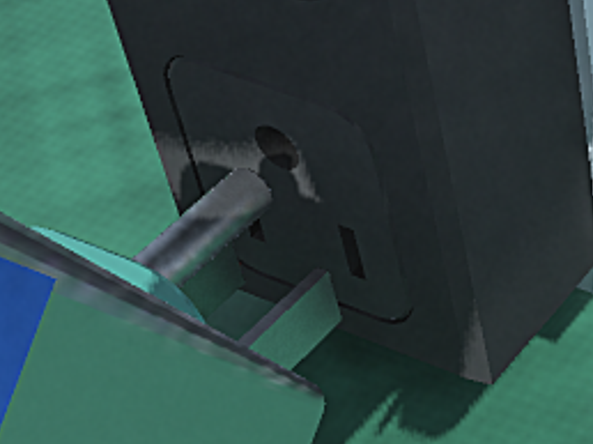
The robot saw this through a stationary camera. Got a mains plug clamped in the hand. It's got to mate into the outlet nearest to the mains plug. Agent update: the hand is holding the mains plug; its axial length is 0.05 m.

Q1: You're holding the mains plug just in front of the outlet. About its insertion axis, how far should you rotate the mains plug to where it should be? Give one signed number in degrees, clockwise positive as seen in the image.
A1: +2°

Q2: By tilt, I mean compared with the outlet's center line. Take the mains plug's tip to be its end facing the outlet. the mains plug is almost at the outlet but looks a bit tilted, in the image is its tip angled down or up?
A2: its tip is angled down.

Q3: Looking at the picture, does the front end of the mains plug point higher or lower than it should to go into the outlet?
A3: lower

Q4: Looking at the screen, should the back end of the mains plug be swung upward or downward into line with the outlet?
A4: downward

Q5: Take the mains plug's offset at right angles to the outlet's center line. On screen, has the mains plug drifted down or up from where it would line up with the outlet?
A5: Down

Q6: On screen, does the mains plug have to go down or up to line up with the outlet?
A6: Up

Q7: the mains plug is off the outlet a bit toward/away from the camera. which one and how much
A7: away, 1 mm
